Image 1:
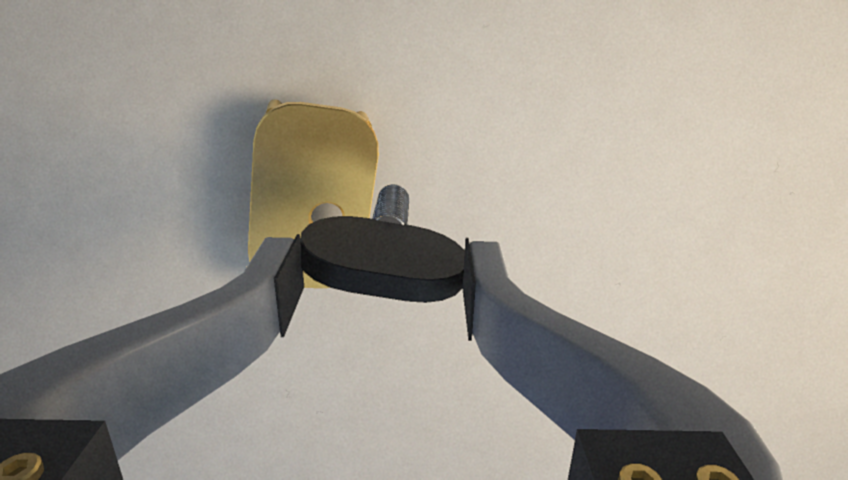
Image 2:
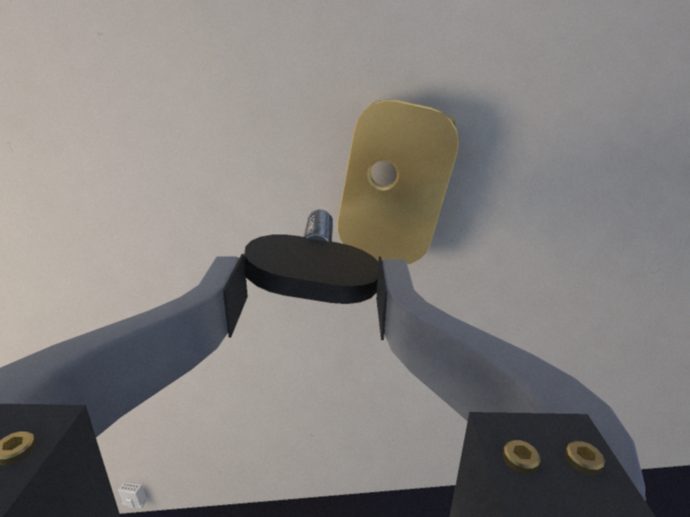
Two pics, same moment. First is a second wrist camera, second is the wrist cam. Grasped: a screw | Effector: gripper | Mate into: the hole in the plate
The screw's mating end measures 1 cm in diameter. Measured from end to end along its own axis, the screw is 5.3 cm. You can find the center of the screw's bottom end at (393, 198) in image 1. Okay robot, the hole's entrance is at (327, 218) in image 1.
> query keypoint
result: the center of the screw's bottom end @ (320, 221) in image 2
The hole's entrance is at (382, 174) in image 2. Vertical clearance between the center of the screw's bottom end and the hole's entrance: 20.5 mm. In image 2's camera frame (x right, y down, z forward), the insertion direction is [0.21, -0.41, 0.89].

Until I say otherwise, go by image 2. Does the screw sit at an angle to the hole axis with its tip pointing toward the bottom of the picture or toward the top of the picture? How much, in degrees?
0°
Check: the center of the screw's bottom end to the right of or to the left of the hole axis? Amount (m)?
0.020 m left
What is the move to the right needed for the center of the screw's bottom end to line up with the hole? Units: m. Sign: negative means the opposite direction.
0.020
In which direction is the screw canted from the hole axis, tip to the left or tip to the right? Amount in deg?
12° left
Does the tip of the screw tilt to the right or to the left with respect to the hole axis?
left
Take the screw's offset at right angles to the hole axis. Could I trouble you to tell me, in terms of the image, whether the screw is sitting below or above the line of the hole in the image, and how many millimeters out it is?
Below, 14 mm
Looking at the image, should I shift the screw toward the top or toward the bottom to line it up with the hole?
Shift it toward the top of the image.
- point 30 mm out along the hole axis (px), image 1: (331, 258)
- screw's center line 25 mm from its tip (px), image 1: (388, 232)
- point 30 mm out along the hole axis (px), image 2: (371, 196)
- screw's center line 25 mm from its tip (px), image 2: (316, 248)
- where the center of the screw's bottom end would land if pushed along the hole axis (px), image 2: (333, 204)
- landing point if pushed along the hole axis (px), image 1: (384, 177)
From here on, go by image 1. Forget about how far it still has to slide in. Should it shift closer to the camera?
No
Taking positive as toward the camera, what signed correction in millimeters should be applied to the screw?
-10 mm
